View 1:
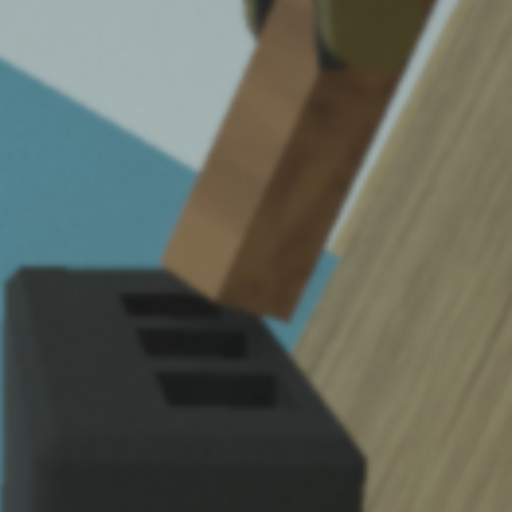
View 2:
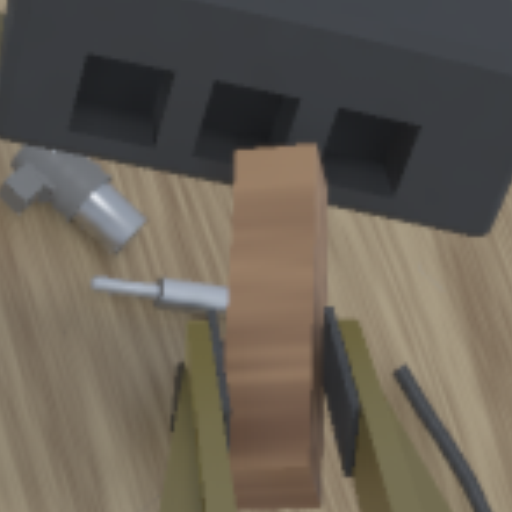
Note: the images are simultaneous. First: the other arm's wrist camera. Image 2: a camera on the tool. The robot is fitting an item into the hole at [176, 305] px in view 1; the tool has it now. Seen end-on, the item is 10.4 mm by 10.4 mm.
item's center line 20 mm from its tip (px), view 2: [278, 299]
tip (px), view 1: [224, 293]

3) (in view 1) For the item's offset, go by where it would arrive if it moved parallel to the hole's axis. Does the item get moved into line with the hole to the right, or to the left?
left

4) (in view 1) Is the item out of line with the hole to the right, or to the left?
right
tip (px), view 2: [282, 172]
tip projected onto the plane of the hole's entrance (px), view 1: [222, 330]
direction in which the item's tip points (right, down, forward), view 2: [0.10, -0.86, 0.50]

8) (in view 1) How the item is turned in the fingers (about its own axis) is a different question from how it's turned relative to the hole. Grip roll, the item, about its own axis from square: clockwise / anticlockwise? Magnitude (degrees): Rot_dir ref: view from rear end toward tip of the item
15° anticlockwise
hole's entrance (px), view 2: [366, 153]

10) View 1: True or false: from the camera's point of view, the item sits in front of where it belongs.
True

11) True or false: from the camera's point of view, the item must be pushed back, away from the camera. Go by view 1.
True
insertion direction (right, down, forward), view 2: [0.01, -0.62, 0.78]

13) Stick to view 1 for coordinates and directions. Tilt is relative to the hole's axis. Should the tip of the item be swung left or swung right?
It should be swung right.

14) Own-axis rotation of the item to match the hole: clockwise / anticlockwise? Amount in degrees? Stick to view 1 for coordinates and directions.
27° clockwise
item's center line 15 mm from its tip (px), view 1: [284, 160]
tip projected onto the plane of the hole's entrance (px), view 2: [280, 157]
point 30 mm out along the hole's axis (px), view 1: [185, 29]
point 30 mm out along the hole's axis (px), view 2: [402, 283]
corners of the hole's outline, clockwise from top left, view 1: [117, 292], [221, 294], [238, 318], [128, 316]

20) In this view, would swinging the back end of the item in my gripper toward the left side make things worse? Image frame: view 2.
Yes
